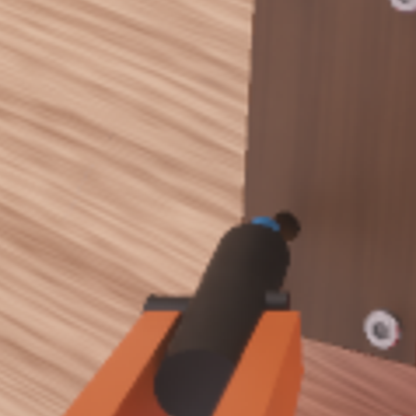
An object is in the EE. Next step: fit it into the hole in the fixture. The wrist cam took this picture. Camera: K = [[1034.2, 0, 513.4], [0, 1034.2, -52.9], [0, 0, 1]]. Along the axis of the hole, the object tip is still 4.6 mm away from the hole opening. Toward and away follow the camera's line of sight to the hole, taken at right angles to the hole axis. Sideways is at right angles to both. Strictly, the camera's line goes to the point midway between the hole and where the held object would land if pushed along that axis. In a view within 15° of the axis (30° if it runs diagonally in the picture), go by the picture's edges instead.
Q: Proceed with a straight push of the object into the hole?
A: No. Tilt the object's back end 18 degrees toward the top of the picture and 11 degrees further from the camera, pivoting on its tip. Move the object 1 mm toward the bottom of the picture. Then push it straight in.
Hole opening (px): (286, 226)
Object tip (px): (264, 229)
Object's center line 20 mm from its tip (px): (231, 310)
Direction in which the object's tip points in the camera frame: [-0.02, -0.25, 0.97]
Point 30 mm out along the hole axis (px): (160, 313)
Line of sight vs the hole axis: 37 degrees
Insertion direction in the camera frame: [0.31, -0.10, 0.95]
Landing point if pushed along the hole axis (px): (280, 218)
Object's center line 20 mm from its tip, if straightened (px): (180, 285)
